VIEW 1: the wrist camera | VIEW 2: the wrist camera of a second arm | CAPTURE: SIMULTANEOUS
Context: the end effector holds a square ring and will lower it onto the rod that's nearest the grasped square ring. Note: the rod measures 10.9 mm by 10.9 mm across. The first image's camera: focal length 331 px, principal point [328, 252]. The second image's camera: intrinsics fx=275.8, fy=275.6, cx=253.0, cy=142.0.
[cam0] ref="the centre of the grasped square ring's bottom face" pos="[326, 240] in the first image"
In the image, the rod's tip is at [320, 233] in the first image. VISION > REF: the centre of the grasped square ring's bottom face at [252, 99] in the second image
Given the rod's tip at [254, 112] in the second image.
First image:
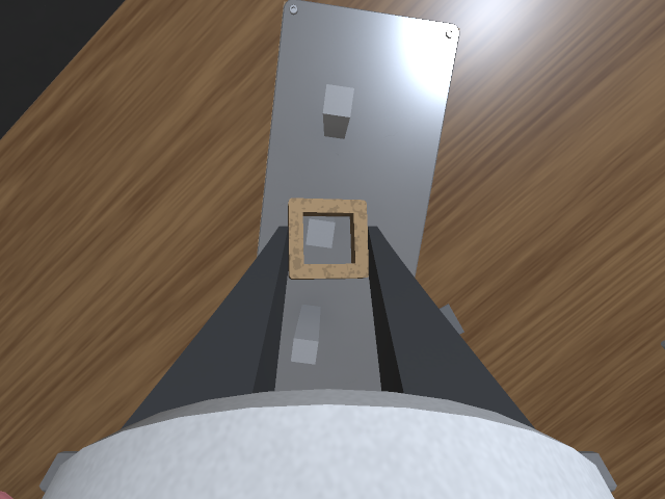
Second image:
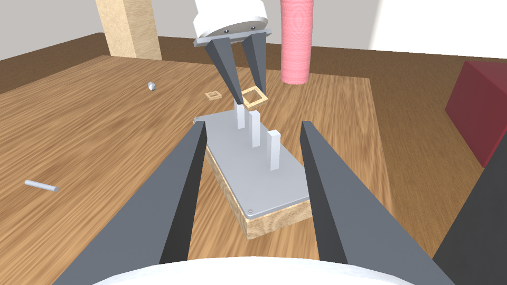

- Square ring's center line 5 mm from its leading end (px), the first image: [328, 238]
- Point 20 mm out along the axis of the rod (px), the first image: [319, 239]
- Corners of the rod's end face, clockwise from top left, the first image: [309, 218], [335, 222], [331, 248], [305, 244]
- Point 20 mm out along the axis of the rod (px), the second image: [254, 97]
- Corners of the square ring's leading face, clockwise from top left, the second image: [236, 97], [255, 88], [268, 102], [248, 111]
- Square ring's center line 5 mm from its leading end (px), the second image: [252, 96]
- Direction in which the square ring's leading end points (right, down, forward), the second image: [0.00, 0.60, 0.80]
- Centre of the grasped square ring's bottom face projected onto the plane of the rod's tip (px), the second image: [252, 113]
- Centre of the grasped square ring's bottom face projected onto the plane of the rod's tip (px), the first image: [326, 235]
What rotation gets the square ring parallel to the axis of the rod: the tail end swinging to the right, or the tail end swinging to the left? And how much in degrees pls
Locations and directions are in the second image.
0°
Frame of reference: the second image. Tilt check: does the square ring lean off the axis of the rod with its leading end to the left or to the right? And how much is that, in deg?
0°
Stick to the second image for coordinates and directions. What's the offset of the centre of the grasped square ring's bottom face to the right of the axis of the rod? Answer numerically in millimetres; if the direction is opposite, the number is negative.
-3
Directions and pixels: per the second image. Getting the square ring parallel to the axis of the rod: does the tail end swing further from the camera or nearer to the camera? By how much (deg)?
Further, 20°
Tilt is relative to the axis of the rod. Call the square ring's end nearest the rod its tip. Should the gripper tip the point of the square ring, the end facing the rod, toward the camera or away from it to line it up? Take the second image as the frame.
Toward the camera
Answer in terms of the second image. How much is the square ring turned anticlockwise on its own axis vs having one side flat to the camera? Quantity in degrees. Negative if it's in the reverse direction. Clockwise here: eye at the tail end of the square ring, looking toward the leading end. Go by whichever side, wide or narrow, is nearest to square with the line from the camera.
31
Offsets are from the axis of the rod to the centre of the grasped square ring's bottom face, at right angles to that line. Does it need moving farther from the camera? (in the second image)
Yes.
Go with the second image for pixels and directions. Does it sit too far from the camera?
No.
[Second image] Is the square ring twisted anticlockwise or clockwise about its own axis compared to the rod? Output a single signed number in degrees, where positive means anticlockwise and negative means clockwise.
8
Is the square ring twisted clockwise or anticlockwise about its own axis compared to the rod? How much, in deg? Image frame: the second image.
Anticlockwise, 8°
